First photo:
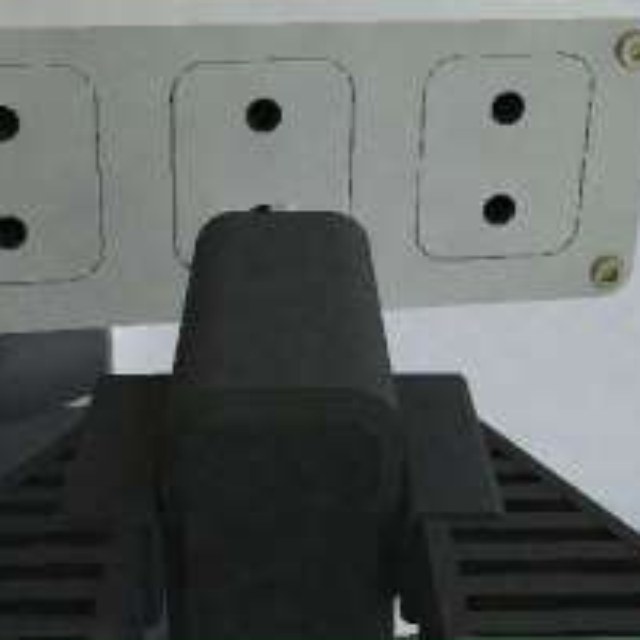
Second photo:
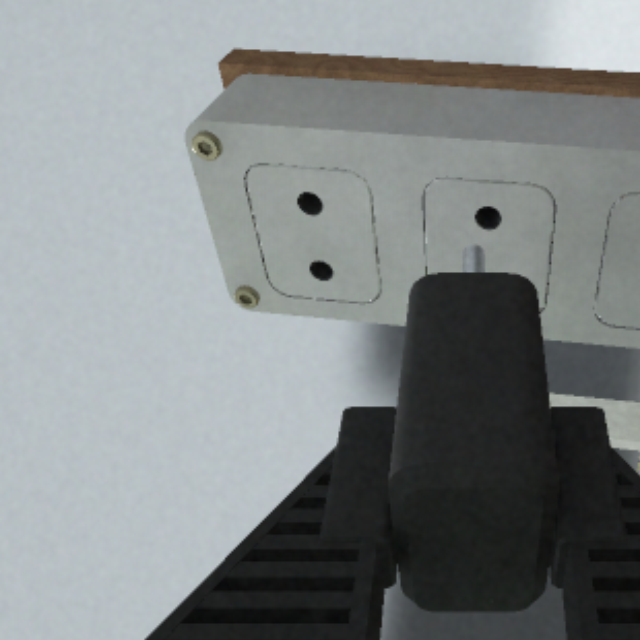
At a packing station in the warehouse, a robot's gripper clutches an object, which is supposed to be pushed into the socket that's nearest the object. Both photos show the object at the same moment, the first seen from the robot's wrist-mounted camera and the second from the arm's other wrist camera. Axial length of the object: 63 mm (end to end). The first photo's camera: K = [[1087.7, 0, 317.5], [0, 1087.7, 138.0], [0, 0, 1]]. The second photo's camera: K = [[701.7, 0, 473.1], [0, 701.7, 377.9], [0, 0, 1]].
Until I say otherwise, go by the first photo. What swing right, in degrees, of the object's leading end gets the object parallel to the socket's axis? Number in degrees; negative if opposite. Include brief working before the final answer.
Leading end at [282, 272]
50 mm back along its center line: [281, 481]
If it were straight, that would be at [346, 478]
The difference has a component of 62.3 px left
At about 9.45 px/mm, that's 62.3 / 9.45 = 6.6 mm
Its back end leans asin(6.6 / 50) = 8° that way, so its leading end points right
Final answer: -8

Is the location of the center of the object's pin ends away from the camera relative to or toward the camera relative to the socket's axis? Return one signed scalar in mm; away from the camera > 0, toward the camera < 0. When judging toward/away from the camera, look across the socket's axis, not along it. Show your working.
The first photo: leading end at [282, 272], socket at [263, 169]
The second photo: leading end at [473, 291], socket at [487, 253]
Let g be the gap along the axis, d the offset away from the first photo's camera, and s the offset to the right in the first photo
s ≈ -2.1 mm
In the first photo it looks 15.5 mm out along the axis: 0.37 g + 0.93 d + 0.01 s = 15.5
In the second photo it looks 8.2 mm out along the axis: 0.56 g - 0.74 d + 0.37 s = 8.2
Solving: g = 25.0 mm, d = 6.8 mm
Final answer: 6.8

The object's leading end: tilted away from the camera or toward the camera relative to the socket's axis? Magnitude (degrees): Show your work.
Leading end at [282, 272]
50 mm back along its center line: [281, 481]
If it were straight, that would be at [346, 478]
The difference has a component of 15.3 px toward the camera
At about 7.77 px/mm, that's 15.3 / 7.77 = 2.0 mm
Its back end leans asin(2.0 / 50) = 2° that way, so its leading end points away from the camera
Final answer: 2° away
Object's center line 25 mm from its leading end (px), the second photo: [473, 374]
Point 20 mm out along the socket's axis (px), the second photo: [476, 303]
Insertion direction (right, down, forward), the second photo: [0.14, -0.68, 0.72]
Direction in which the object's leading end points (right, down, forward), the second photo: [0.00, -0.69, 0.73]
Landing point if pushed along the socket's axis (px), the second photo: [488, 227]
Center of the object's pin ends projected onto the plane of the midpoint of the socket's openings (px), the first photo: [262, 207]

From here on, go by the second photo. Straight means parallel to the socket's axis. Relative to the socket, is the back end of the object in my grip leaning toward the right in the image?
Yes
